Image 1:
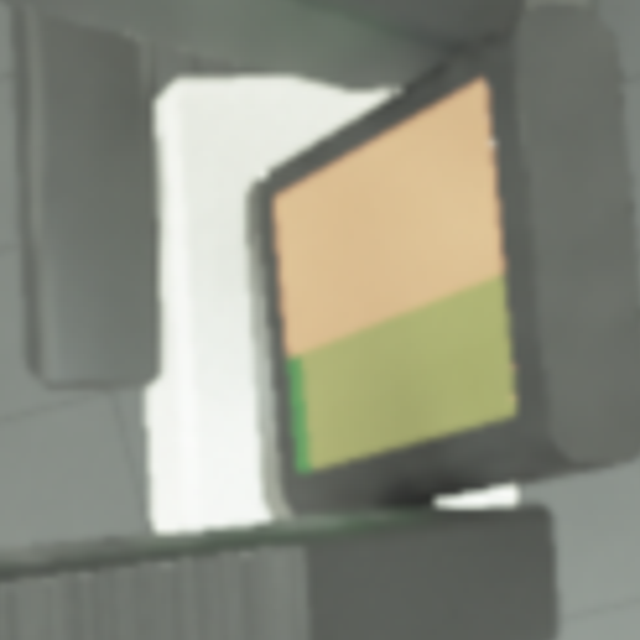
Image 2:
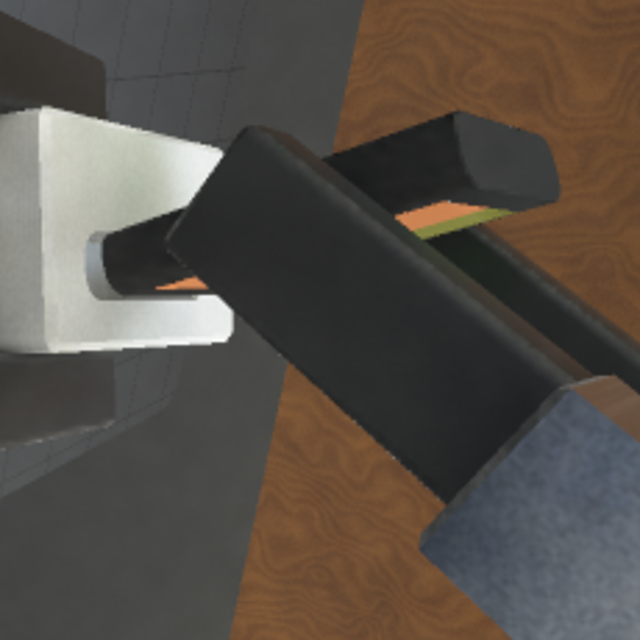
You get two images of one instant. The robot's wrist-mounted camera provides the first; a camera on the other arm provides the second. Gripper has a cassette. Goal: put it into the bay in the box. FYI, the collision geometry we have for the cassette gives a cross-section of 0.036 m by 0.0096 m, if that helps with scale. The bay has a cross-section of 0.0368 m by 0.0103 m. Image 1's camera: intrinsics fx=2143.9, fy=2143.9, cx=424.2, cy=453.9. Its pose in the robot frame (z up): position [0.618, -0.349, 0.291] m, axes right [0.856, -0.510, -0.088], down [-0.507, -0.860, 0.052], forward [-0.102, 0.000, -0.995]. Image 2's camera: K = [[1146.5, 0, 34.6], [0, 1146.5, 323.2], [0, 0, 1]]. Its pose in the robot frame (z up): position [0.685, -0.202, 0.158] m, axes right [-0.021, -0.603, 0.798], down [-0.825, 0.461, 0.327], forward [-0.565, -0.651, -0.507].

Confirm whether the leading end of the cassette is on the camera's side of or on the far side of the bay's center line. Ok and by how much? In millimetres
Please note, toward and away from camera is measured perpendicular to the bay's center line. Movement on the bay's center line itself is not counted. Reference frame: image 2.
0.3 mm to the camera's side
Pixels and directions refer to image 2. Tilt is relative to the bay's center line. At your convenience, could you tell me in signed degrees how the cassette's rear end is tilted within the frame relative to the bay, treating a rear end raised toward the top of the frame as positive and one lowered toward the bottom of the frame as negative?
+12°
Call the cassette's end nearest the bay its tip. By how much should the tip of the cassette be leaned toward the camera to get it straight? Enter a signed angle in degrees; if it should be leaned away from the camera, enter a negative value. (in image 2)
5°
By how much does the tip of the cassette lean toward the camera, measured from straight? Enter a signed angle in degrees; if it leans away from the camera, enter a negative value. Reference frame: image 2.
-5°
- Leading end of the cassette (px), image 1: (311, 342)
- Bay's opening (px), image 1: (302, 348)
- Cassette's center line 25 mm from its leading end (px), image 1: (425, 296)
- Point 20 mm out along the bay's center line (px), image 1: (348, 334)
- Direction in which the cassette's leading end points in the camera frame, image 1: [-0.45, 0.11, 0.89]
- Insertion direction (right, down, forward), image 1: [-0.27, 0.01, 0.96]
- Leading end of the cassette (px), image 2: (172, 266)
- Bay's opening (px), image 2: (148, 267)
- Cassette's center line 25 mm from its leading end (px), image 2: (317, 220)
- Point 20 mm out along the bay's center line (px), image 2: (267, 260)
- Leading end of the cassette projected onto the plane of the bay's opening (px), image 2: (148, 267)
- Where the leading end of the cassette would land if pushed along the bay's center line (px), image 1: (302, 345)
